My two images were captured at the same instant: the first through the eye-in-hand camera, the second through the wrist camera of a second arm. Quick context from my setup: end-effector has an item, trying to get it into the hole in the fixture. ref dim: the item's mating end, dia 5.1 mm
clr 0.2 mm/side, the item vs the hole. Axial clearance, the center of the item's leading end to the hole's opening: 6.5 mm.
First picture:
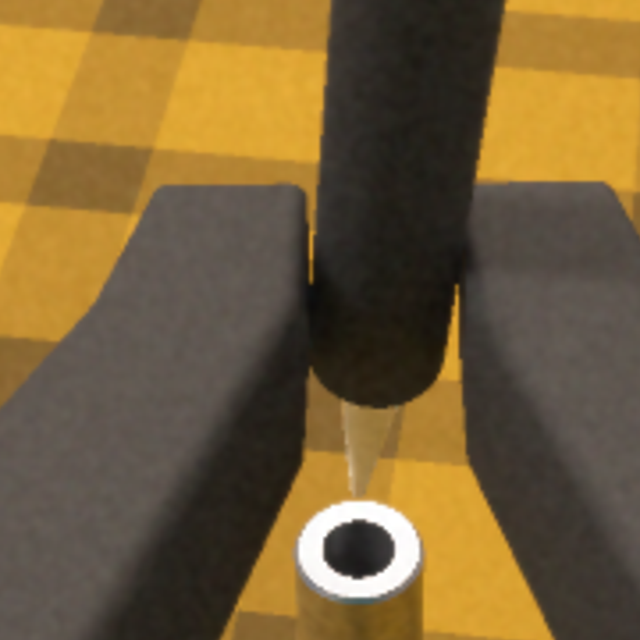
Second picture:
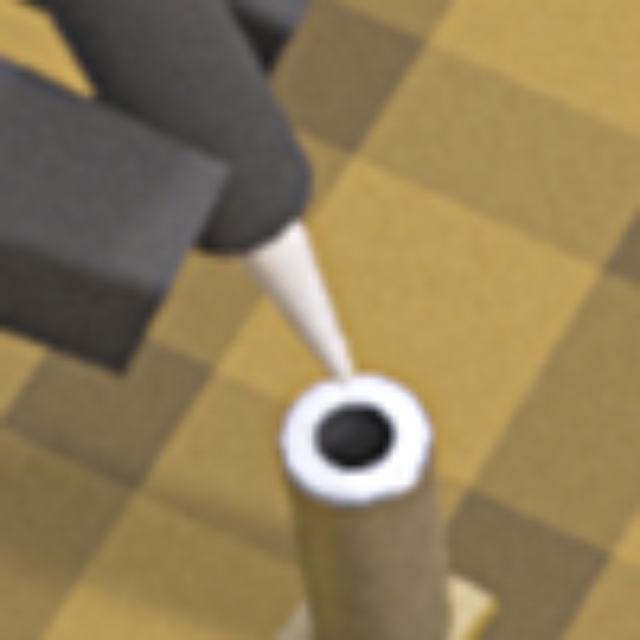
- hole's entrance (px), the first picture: (358, 548)
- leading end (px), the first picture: (358, 491)
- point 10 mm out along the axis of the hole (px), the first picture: (357, 459)
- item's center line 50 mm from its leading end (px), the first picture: (410, 60)
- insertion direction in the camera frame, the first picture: [0.01, 0.71, 0.70]
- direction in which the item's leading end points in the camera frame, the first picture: [-0.05, 0.54, 0.84]
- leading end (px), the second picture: (345, 379)
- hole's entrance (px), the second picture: (355, 436)
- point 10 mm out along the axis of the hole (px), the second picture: (341, 348)
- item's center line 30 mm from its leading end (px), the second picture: (184, 94)
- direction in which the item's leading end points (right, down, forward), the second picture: [0.26, 0.50, 0.83]
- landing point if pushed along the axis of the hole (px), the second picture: (354, 436)
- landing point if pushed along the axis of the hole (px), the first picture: (359, 549)
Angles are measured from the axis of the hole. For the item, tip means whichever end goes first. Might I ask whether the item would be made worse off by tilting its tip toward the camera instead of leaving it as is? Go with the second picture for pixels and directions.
Yes
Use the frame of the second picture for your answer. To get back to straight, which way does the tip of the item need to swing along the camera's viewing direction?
Away from the camera
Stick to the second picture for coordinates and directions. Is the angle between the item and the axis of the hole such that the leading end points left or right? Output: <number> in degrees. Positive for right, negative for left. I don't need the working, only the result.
+13
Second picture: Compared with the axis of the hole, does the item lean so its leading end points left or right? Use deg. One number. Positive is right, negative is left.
+13
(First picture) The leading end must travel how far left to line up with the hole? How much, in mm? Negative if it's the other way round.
0
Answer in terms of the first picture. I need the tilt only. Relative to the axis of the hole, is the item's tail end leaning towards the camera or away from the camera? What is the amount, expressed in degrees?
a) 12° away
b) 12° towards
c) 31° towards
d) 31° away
b
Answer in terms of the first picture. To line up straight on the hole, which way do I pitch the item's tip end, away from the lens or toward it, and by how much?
Toward the lens, 12°
